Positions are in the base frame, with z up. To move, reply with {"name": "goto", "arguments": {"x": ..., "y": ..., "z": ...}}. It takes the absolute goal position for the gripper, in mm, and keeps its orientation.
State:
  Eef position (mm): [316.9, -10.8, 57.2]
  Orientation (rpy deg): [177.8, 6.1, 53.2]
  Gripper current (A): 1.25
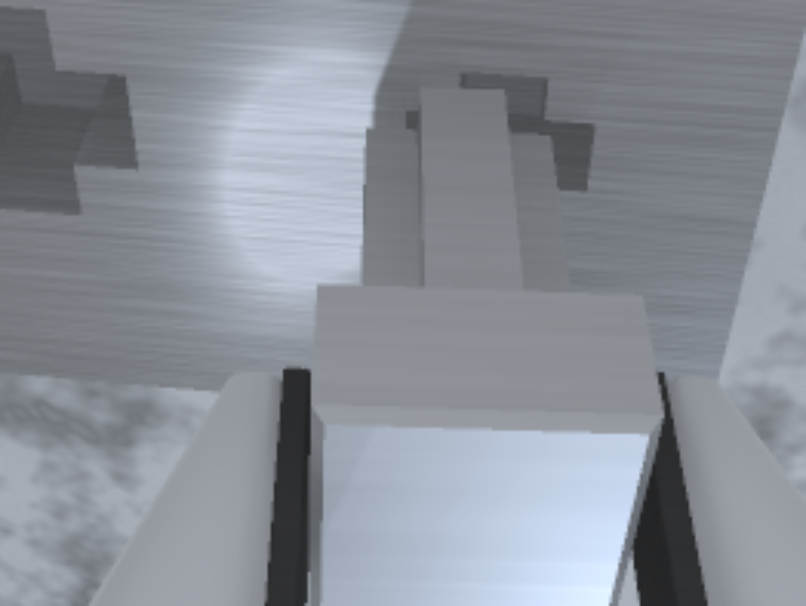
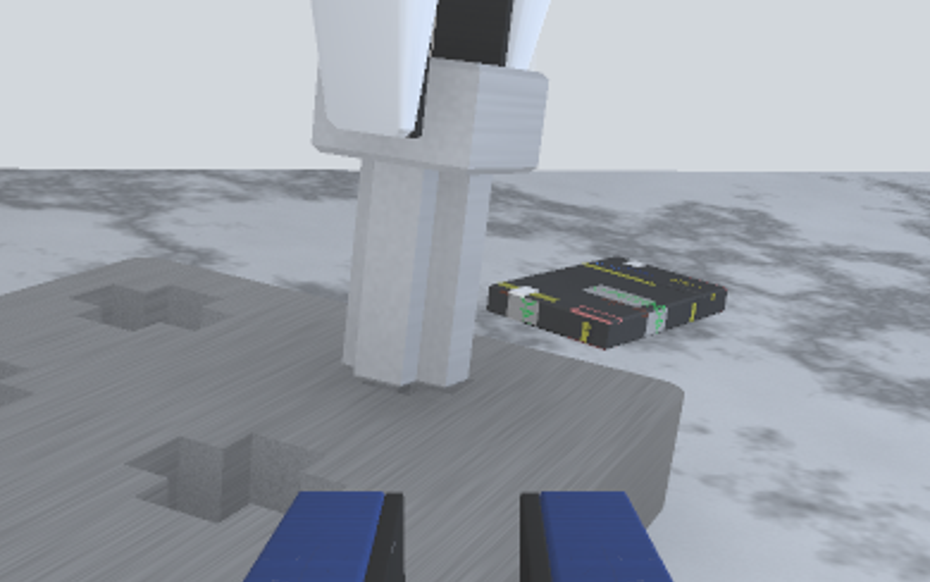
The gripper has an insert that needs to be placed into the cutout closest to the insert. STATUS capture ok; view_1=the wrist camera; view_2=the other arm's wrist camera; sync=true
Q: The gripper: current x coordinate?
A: 316.9
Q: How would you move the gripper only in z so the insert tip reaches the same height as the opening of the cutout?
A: {"name": "goto", "arguments": {"x": 316.9, "y": -10.8, "z": 56.0}}
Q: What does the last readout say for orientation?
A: [177.8, 6.1, 53.2]
